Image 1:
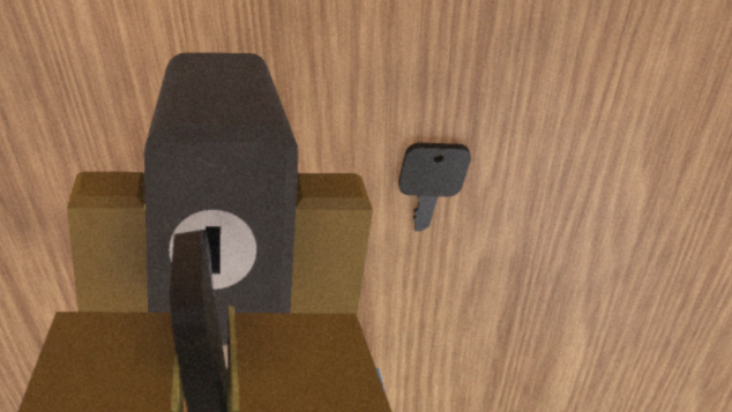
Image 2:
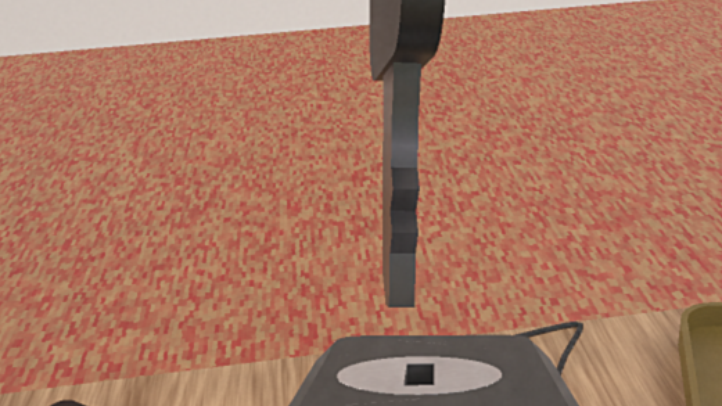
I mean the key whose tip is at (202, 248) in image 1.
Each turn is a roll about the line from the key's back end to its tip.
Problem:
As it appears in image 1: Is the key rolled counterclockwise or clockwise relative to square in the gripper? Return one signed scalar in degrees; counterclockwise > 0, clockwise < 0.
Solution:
9.4
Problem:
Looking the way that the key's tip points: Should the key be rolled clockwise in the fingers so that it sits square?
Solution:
Yes
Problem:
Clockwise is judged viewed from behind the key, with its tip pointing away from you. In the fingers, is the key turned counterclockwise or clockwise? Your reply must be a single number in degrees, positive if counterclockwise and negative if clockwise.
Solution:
9.4
